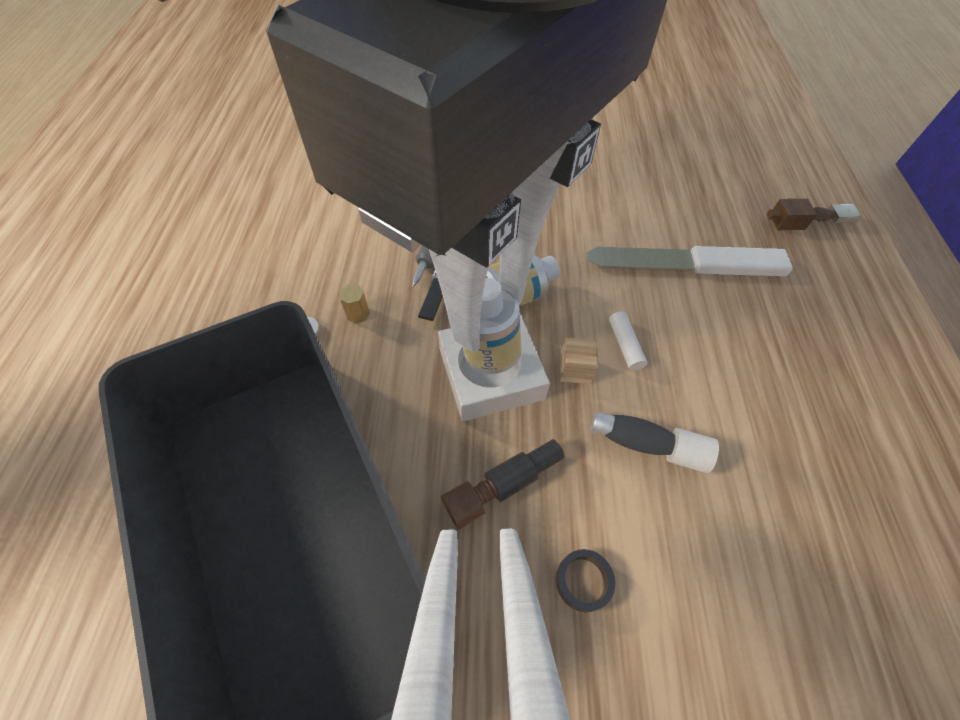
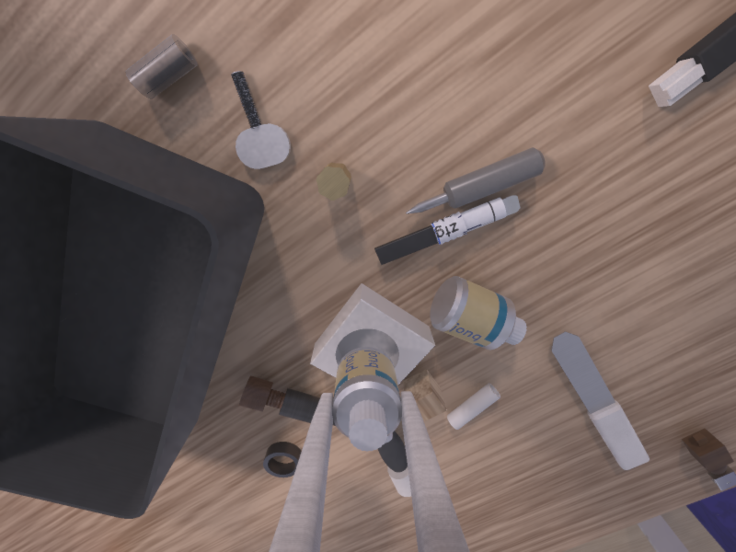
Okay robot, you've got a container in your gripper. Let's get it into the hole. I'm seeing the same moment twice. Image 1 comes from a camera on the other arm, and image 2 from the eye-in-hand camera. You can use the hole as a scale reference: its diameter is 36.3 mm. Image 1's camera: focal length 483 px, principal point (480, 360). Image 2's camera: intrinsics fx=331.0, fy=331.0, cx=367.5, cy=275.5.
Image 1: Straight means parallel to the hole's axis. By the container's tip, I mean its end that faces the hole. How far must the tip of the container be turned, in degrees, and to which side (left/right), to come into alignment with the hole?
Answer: 7.0 degrees, left

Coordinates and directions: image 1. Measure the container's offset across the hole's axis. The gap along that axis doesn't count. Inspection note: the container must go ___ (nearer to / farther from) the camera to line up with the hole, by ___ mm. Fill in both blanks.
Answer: Farther from, 2.1 mm

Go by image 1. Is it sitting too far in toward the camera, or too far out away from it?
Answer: Too far in toward the camera

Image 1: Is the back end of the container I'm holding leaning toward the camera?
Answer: No.

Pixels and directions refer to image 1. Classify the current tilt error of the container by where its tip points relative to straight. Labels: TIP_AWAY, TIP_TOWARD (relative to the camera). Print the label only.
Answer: TIP_TOWARD

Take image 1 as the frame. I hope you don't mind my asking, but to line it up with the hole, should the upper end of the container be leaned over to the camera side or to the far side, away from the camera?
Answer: Camera side

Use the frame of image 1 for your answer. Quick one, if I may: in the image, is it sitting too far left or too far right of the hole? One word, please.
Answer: right
